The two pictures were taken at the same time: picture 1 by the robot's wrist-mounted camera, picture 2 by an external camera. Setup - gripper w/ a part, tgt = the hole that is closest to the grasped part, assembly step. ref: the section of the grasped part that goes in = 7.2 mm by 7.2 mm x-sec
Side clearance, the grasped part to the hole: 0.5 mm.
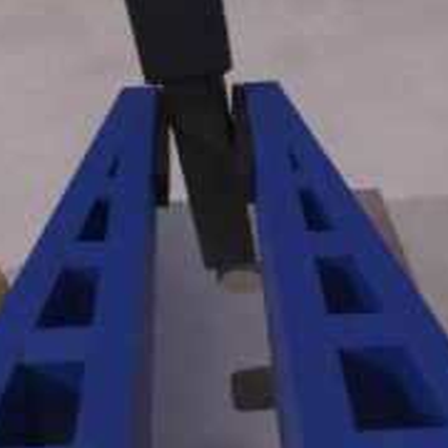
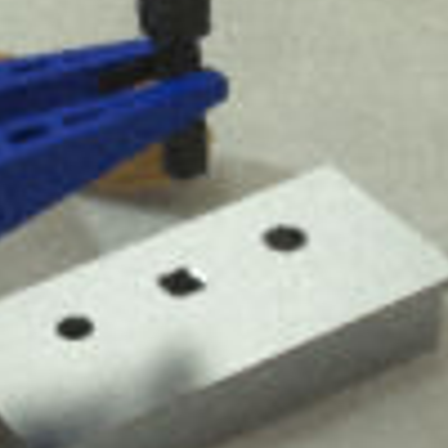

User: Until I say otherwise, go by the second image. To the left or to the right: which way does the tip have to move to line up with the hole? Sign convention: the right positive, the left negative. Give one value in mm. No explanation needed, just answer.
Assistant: -0.4

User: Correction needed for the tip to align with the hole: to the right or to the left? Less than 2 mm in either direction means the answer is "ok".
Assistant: ok

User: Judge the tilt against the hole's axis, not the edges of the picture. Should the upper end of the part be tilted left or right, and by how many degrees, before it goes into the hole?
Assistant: Right, 5 degrees

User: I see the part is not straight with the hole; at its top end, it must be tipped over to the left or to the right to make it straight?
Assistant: It must be tipped to the right.

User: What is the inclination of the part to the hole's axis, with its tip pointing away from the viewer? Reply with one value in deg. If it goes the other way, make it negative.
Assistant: -7

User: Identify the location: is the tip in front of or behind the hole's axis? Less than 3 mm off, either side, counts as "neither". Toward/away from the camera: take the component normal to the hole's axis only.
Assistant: Behind

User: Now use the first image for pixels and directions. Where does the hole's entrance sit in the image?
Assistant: [258, 387]

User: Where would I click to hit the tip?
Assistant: [229, 250]

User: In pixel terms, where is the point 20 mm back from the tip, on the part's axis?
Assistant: [203, 125]

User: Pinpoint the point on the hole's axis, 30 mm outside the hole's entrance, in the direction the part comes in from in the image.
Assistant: [258, 228]

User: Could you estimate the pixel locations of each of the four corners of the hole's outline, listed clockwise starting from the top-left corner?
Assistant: [229, 369], [282, 365], [289, 407], [233, 411]

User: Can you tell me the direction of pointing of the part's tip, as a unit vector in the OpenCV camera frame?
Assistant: [0.16, 0.82, 0.56]

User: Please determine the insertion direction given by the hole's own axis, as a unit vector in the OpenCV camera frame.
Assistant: [0.02, 0.83, 0.56]

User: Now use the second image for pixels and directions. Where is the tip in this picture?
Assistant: [185, 171]

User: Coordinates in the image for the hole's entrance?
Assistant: [181, 282]

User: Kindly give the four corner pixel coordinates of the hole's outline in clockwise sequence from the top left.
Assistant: [154, 279], [187, 265], [209, 285], [176, 299]

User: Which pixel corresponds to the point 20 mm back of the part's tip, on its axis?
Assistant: [178, 78]

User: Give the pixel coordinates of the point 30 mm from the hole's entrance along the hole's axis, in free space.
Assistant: [183, 160]

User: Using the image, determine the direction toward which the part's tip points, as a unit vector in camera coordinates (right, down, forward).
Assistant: [0.14, 0.78, 0.61]

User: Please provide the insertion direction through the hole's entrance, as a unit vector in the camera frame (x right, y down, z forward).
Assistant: [0.07, 0.70, 0.71]

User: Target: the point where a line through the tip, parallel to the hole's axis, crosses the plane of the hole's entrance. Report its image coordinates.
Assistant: [184, 268]

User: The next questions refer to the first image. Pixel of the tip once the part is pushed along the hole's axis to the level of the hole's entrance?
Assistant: [232, 374]

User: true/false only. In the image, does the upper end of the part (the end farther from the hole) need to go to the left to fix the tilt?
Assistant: false

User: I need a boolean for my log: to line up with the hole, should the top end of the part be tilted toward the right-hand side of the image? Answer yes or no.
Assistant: yes
